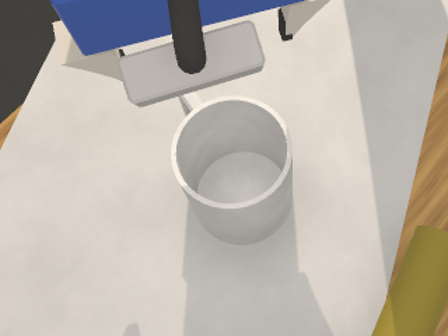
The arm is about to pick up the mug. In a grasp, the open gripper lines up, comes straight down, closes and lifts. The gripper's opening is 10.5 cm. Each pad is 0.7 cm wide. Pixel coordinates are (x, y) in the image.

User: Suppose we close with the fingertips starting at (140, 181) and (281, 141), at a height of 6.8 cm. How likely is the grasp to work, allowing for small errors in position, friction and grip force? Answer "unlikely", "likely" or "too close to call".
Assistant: unlikely
